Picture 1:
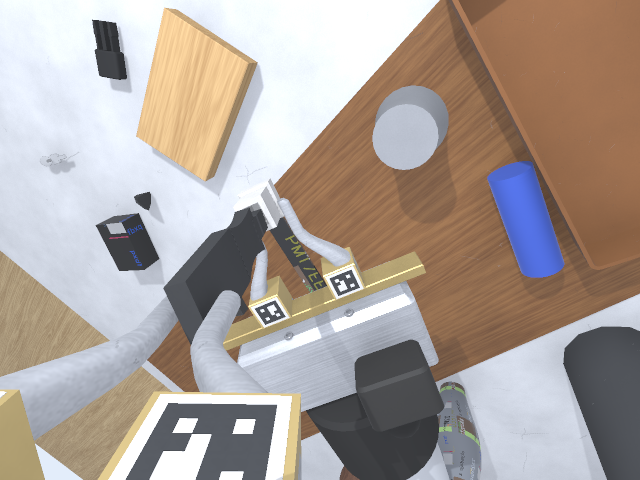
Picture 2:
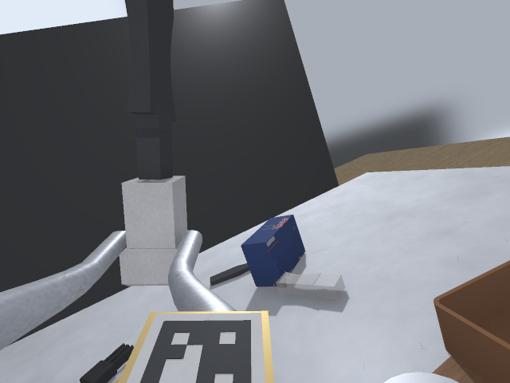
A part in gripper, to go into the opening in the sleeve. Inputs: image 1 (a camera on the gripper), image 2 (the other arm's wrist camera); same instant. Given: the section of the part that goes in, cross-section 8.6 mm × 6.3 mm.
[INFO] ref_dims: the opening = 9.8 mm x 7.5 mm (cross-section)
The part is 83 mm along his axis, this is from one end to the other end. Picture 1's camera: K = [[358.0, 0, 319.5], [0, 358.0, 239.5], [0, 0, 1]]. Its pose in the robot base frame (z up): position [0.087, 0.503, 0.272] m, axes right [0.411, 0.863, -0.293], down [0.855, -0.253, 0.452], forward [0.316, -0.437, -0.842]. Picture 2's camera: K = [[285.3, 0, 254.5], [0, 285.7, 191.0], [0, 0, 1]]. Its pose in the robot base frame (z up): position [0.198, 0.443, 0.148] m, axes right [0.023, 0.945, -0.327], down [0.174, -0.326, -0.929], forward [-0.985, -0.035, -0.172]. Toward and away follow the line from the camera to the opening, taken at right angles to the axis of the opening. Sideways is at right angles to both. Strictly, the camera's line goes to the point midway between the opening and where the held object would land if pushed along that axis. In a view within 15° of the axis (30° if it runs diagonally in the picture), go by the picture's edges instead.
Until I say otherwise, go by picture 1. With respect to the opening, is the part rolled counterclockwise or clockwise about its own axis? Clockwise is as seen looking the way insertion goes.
Clockwise
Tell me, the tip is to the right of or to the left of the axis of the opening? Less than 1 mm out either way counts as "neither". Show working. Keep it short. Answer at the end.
Tip at x=257, y=220, opening at x=255, y=217
Gap along the axis ≈ 0.4 mm
Pushed straight in, it lands at x=258, y=219
Its miss has a component of 3.9 px right
Scale that way ≈ 2.37 px/mm
Offset = 3.9 / 2.37 = 1.6 mm
Answer: Right
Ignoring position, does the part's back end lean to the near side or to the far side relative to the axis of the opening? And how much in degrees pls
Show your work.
If it were straight, the part would be seen about 19° from end-on
It's seen about 17° from end-on
Its back end leans 19 - 17 = 2° to the near side, so its tip points to the far side
Answer: Near side, 2 degrees
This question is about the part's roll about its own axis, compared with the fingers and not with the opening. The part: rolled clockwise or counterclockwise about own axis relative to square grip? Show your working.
Across its tip, its midline runs from x=254, y=211 to x=261, y=228
Square in the fingers, that would run from x=257, y=210 to x=258, y=229
So it's rolled about 18° counterclockwise
Answer: Counterclockwise
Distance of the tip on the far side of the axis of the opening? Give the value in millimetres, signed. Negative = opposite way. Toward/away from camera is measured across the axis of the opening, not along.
0.5
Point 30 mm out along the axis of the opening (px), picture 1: x=241, y=241
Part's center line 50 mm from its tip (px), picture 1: x=228, y=261
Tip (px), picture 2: x=156, y=178
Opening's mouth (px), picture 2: x=156, y=179
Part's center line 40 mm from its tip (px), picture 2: x=151, y=27
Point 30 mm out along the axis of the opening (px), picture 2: x=149, y=68
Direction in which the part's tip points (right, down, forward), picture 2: [-0.01, 0.99, 0.12]
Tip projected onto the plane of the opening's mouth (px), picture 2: x=156, y=179
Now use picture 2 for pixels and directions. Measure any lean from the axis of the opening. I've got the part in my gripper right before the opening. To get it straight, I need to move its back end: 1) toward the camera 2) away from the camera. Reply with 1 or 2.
1
